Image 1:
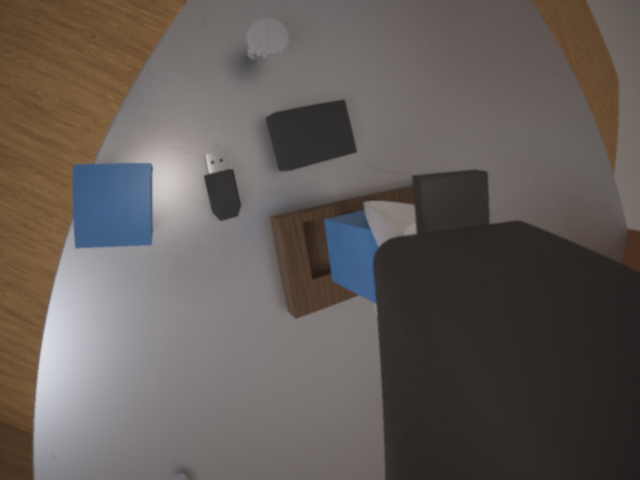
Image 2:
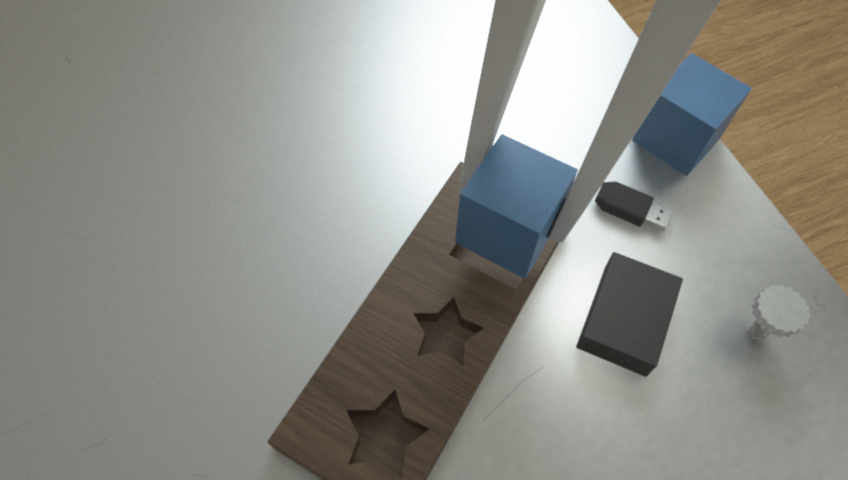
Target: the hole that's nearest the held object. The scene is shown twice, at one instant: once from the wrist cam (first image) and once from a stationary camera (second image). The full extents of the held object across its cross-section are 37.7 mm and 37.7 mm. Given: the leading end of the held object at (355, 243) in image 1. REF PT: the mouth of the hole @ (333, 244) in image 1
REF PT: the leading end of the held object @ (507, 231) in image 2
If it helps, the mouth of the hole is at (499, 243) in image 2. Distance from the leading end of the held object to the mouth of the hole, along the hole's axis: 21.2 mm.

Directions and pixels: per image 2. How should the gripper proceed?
Move the held object 2.6 mm left and 4.5 mm to the far side. Then guide it straight in.

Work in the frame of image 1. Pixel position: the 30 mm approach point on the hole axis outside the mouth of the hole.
(358, 253)

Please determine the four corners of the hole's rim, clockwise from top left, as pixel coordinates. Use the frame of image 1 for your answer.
(302, 222), (354, 210), (360, 263), (311, 279)

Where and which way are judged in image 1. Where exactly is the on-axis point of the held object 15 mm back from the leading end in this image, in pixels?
(369, 247)

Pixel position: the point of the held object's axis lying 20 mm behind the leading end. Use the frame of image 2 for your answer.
(513, 209)

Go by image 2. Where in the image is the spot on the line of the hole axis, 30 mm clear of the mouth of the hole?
(506, 212)

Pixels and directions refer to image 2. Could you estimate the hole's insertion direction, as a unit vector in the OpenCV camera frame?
[-0.01, 0.49, 0.87]

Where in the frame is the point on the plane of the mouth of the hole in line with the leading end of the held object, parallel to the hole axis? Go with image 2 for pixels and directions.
(503, 251)

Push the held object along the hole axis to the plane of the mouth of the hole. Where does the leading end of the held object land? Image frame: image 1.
(337, 237)
